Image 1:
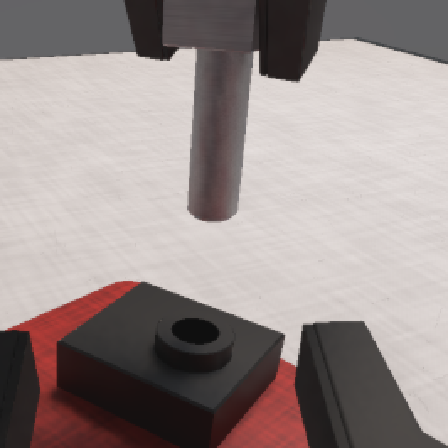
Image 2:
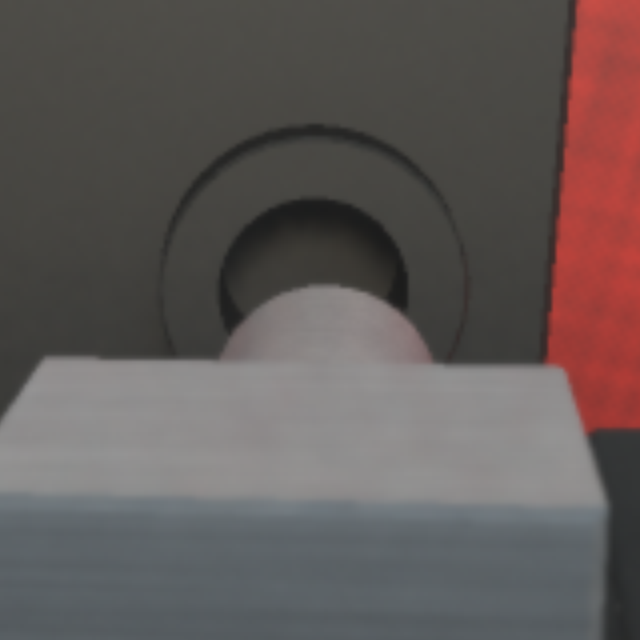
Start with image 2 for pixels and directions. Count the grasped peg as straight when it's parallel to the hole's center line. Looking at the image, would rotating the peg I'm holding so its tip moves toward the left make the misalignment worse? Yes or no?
No
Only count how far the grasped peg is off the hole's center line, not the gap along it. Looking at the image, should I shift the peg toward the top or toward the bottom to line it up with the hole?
Shift it toward the bottom of the image.
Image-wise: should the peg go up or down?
Down
